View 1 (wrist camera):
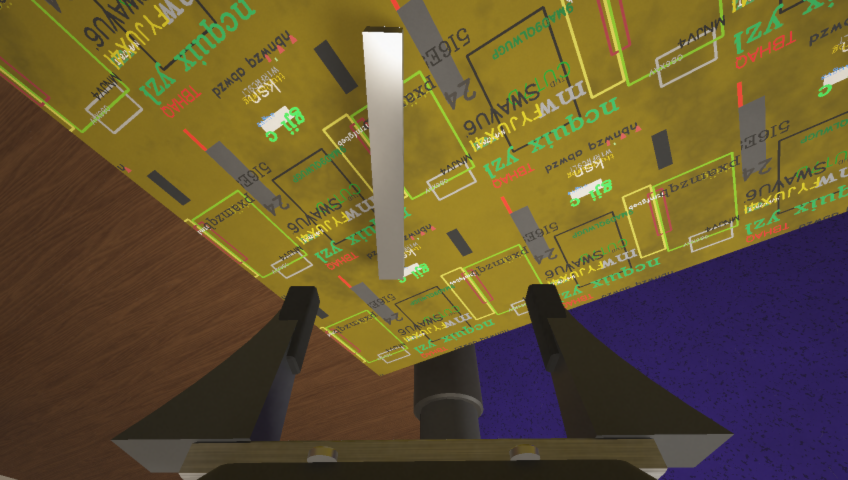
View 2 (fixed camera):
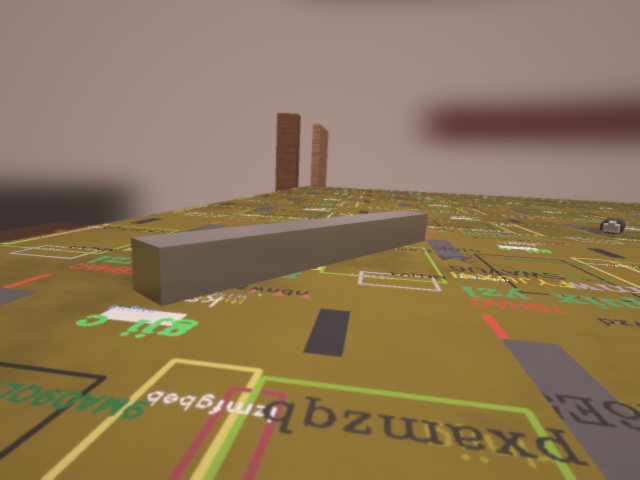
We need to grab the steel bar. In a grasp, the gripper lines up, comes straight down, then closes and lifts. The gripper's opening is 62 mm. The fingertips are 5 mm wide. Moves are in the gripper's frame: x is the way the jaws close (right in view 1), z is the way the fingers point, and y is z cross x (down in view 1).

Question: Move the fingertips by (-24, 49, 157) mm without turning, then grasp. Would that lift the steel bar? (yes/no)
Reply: yes

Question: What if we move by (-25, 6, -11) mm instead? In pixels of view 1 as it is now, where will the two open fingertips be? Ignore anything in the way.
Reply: (224, 338) and (443, 336)

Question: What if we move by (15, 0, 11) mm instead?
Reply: (371, 268) and (563, 266)

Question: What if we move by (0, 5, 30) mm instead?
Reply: (338, 243) and (505, 241)
